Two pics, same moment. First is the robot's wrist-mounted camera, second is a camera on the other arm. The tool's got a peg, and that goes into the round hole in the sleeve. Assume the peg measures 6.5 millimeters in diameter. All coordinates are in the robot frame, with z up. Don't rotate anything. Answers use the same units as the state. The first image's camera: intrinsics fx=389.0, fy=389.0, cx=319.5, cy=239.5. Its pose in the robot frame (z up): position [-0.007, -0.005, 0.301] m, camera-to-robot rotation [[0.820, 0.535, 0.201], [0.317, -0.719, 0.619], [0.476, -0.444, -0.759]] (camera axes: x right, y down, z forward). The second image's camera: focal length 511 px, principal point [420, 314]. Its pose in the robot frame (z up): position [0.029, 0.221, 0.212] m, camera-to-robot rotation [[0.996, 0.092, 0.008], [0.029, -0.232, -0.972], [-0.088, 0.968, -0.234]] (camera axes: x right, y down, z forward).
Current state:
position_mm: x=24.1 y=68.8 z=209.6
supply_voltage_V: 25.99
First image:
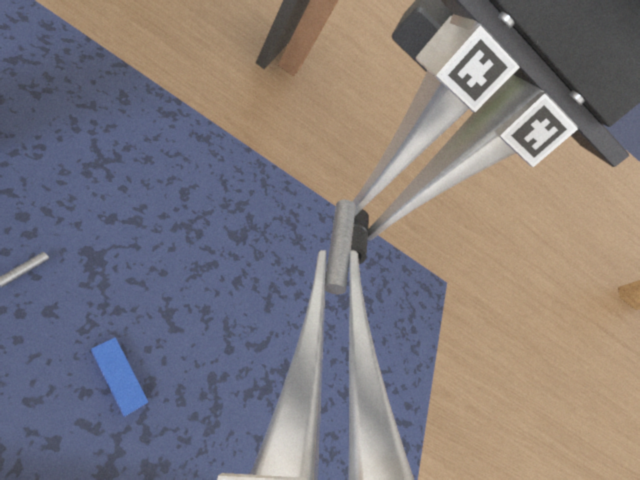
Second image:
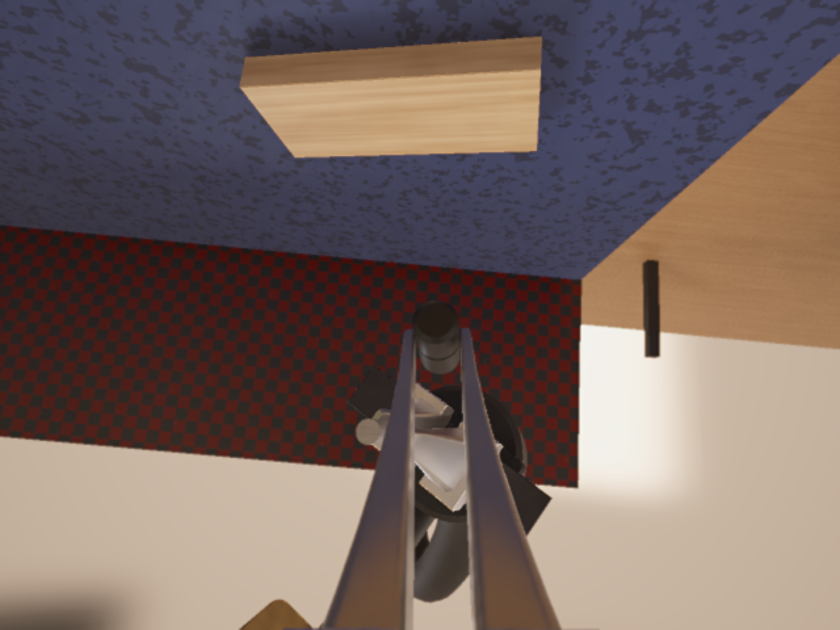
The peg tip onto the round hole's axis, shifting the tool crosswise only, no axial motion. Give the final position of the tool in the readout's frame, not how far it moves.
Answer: x=41.3 y=67.5 z=188.6
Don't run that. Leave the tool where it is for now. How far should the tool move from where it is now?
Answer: x=0.0 y=0.0 z=0.0
